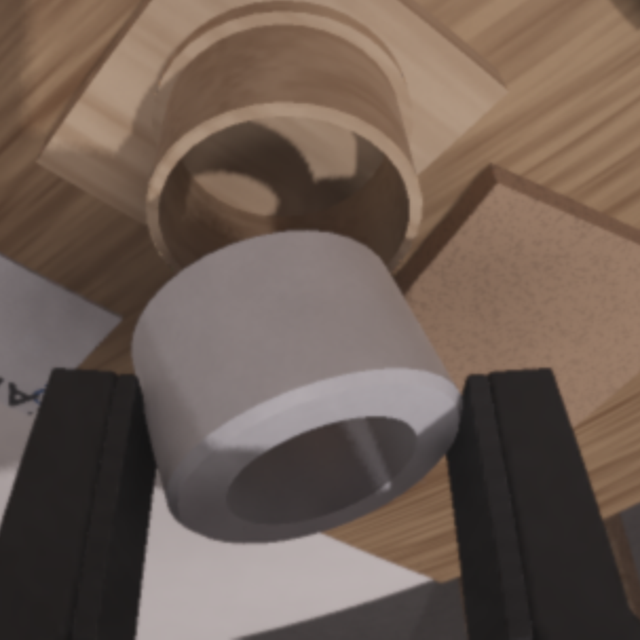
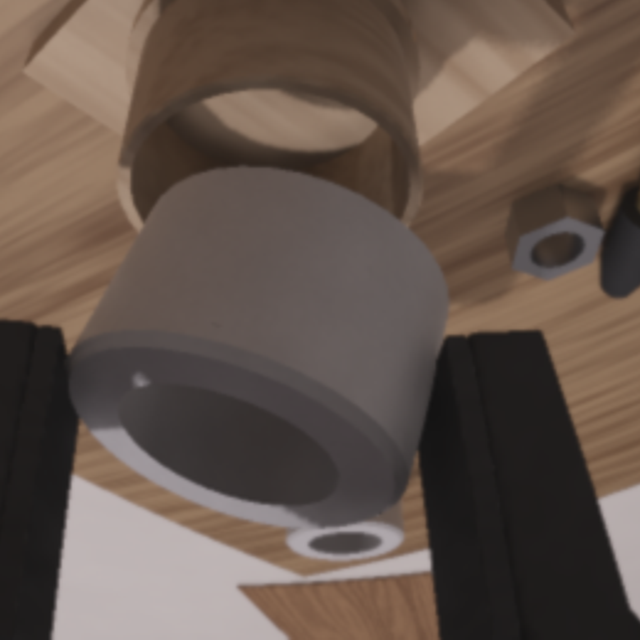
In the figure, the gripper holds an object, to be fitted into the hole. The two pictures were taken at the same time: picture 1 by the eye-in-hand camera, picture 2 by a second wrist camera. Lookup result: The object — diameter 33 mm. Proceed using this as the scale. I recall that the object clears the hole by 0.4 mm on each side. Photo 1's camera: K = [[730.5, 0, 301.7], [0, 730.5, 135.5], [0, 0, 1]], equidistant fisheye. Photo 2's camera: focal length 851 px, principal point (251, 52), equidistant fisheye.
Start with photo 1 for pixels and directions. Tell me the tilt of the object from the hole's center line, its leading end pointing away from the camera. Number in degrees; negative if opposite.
0
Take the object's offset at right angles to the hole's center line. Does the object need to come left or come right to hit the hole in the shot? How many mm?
Right, 2.3 mm
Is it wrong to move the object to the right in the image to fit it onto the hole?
No
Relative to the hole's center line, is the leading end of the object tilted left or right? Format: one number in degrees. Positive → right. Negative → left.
-17
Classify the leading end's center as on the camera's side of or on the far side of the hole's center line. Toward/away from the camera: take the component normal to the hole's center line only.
far side
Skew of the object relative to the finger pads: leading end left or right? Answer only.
left
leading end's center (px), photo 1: (266, 333)
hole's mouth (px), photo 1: (284, 222)
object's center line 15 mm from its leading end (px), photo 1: (307, 434)
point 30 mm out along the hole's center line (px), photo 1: (288, 411)
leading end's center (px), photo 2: (292, 284)
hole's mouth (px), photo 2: (269, 196)
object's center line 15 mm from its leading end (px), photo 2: (245, 402)
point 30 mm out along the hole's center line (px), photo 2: (264, 420)
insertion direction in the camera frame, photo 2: [0.03, -0.62, 0.79]
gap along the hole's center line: 16.0 mm
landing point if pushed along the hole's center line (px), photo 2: (292, 174)
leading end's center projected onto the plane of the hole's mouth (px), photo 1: (267, 244)
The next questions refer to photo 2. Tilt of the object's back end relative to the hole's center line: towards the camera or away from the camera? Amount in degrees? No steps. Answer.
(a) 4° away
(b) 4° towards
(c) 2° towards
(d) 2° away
c
